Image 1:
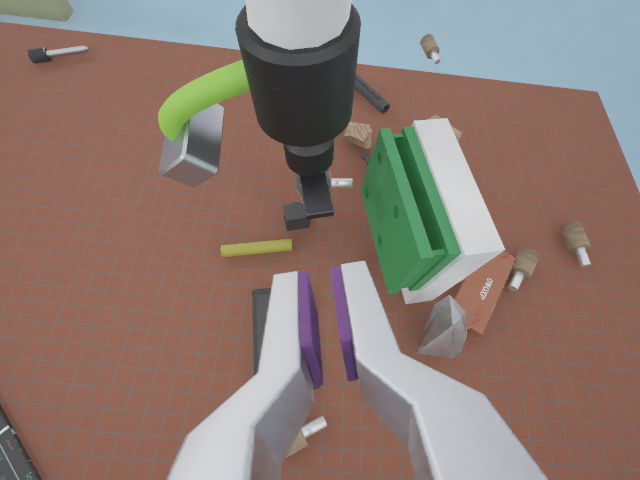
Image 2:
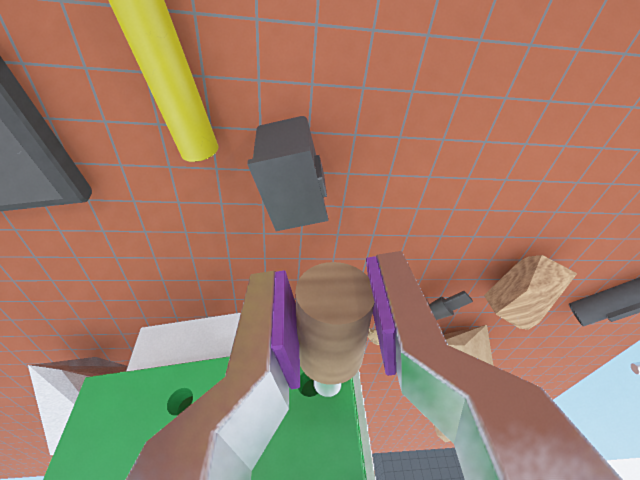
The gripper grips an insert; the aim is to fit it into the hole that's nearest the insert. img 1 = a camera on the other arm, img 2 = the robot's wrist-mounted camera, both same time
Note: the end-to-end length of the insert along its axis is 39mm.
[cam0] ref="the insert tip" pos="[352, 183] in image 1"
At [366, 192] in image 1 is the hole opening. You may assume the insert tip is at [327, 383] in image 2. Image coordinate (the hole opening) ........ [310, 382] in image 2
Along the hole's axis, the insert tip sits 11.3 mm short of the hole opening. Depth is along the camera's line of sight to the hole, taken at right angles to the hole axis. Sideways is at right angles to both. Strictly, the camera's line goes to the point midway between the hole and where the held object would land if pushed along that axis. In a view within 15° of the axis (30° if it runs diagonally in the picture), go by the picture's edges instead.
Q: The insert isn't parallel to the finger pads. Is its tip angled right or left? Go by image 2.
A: Left

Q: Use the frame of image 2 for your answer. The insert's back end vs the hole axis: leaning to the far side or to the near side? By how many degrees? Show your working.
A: Tip at [327, 383]
30 mm back along its center line: [333, 318]
If it were straight, that would be at [308, 328]
The difference has a component of 1.0 px to the far side
At about 4.06 px/mm, that's 1.0 / 4.06 = 0.2 mm
Its back end leans asin(0.2 / 30) = 0° that way
Answer: 0°

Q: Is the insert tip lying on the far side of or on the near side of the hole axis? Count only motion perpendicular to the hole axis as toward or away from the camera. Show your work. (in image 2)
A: Image 2: tip at [327, 383], hole at [310, 382]
Image 1: tip at [352, 183], hole at [366, 192]
Let g be the gap along the axis, d the offset away from image 2's camera, and s the offset to the right in image 2
s ≈ 4.5 mm
In image 2 it looks -2.3 mm out along the axis: 0.4 g + 0.91 d - 0.04 s = -2.3
In image 1 it looks 10.4 mm out along the axis: 0.96 g + 0.19 d + 0.22 s = 10.4
Solving: g = 11.2 mm, d = -7.3 mm
Answer: Near side

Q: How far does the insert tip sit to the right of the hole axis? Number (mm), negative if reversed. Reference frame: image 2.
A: +4.5

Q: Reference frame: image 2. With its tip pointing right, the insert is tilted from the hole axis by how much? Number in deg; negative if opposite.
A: -11

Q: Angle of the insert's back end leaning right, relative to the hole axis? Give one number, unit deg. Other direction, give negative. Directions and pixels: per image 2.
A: +11
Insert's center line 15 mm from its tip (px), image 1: [332, 183]
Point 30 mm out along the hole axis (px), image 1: [329, 196]
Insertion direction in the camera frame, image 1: [0.98, -0.12, 0.14]
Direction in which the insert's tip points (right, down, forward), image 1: [1.00, 0.01, 0.00]
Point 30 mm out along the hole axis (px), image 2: [289, 335]
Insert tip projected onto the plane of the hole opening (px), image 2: [332, 398]
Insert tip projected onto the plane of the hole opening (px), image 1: [366, 181]

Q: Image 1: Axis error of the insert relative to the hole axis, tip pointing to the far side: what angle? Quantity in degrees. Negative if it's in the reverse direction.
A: -9

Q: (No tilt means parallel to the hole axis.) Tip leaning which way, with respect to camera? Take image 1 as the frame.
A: Toward the camera.
